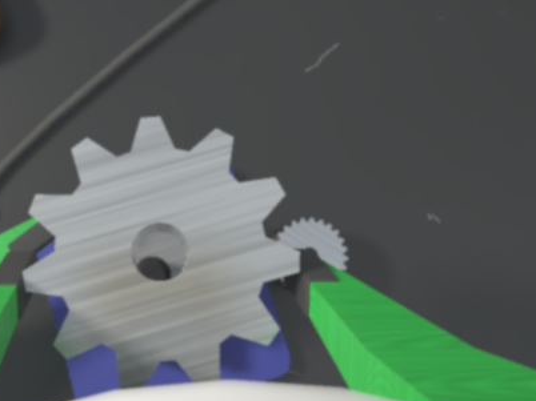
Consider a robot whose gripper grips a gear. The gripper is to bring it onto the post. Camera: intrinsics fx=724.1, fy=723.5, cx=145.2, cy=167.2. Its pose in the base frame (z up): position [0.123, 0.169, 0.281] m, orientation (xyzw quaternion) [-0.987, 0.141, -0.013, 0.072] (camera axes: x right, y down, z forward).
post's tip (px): [152, 275]
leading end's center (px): [160, 257]
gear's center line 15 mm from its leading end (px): [160, 254]
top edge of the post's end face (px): [152, 262]
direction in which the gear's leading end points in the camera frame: [0.02, 0.17, 0.99]
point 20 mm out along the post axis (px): [153, 275]
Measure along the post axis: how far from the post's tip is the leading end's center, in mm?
Hard to tell when looking along the axis: about 32 to 55 mm. A side view would settle it.
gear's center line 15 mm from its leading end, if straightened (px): [162, 255]
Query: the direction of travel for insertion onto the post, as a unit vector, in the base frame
[0.00, 0.00, -1.00]
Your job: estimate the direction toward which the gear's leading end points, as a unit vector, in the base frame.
[0.02, -0.03, -1.00]
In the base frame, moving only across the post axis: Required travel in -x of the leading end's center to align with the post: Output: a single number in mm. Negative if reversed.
2.5
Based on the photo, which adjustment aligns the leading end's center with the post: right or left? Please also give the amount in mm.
1.3 mm left
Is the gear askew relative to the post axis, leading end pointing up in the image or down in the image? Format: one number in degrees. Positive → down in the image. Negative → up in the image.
1.4
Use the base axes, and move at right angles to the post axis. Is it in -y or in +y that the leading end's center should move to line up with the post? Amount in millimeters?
3.9 mm -y
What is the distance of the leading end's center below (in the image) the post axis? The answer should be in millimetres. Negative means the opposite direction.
-4.4
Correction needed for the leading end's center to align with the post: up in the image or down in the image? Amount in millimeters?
4.4 mm down
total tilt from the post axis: 2.1°
